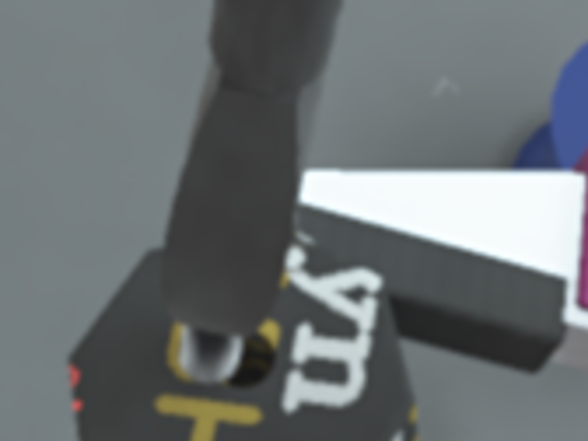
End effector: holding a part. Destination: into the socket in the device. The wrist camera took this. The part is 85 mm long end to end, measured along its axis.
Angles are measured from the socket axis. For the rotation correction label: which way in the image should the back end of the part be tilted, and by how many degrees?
Left, 10°
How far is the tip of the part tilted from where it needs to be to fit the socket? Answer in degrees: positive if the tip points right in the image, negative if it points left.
-10°
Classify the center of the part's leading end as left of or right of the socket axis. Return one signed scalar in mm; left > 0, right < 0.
2.7
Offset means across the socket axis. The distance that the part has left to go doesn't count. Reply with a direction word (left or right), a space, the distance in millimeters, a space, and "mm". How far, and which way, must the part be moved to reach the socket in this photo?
right 2.7 mm
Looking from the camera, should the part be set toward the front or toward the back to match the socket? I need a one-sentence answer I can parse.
It should be set toward the front.
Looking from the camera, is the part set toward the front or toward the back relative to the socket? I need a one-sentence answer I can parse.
It is set toward the back.
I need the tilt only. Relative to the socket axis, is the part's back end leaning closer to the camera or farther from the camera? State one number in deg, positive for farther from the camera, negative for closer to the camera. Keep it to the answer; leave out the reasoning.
-3
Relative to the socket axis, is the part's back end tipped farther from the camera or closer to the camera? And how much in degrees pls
3 degrees closer
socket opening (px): (245, 358)
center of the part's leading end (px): (208, 355)
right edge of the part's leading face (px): (237, 349)
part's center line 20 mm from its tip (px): (232, 231)
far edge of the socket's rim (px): (239, 330)
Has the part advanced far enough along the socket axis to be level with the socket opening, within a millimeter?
yes
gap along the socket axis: 0.6 mm
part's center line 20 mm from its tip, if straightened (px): (180, 228)
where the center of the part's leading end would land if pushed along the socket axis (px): (209, 358)
